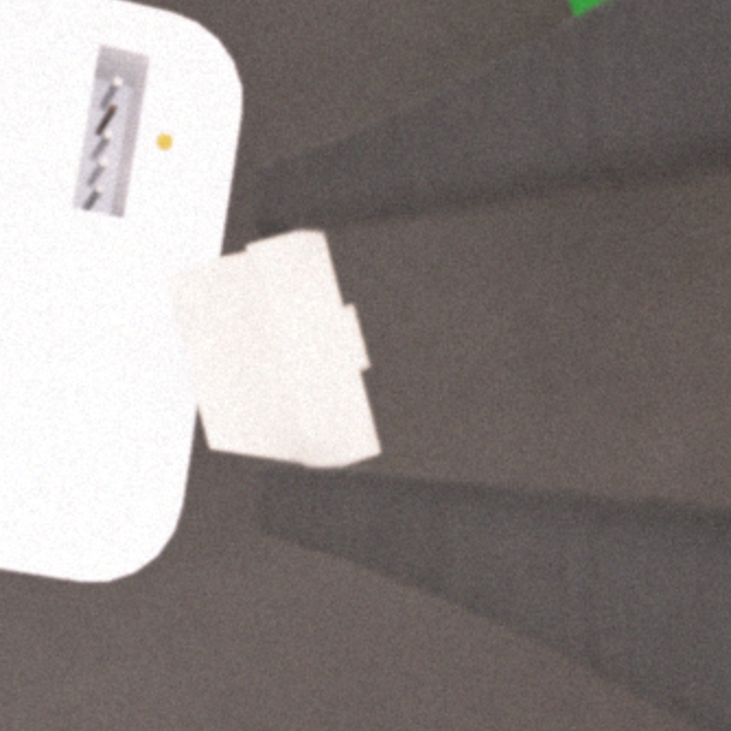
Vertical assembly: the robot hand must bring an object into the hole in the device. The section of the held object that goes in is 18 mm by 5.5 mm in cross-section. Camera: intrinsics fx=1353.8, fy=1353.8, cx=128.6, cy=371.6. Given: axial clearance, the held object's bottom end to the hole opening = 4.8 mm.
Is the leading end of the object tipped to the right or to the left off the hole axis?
Left
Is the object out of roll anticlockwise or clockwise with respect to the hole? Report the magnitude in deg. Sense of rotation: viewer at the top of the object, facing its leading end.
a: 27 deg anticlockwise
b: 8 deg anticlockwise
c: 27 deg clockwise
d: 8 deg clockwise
a
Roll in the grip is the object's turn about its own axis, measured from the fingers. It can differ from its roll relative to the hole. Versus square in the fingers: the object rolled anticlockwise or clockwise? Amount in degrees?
Anticlockwise, 16 deg
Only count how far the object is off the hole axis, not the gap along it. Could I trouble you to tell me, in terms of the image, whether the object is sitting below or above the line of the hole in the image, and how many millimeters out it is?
Below, 24 mm
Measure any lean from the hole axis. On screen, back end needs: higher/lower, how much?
Higher, 7°
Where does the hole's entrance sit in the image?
x=111, y=130
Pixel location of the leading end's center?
x=210, y=353
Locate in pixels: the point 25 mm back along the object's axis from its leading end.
x=316, y=349
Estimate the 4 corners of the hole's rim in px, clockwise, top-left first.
x=98, y=42, x=151, y=54, x=124, y=220, x=70, y=208
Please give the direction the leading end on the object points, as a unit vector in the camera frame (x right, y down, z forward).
[-0.29, 0.00, 0.96]
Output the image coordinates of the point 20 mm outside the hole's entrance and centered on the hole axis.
x=155, y=63
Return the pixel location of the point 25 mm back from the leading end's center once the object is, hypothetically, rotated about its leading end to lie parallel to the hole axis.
x=292, y=310
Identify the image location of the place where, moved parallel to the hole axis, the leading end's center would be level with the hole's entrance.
x=198, y=360
